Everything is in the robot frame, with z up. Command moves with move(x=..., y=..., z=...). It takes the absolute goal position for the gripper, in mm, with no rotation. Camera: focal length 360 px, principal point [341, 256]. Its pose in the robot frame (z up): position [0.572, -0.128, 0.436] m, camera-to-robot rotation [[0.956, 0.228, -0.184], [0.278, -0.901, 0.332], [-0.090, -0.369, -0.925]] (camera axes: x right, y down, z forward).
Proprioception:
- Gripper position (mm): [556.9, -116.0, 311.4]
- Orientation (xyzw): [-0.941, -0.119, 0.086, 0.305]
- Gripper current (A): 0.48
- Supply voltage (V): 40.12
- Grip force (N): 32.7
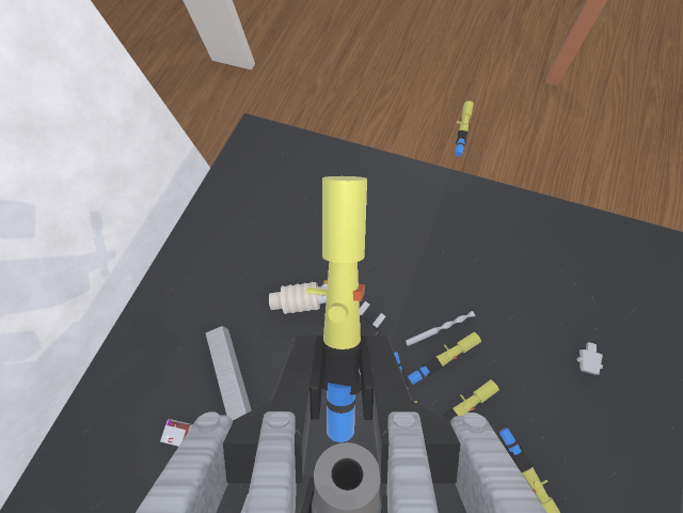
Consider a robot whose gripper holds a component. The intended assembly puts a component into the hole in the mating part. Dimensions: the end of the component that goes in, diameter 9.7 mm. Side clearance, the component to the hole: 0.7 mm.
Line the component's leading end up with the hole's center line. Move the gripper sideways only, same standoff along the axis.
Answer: move(x=559.5, y=-115.1, z=311.0)
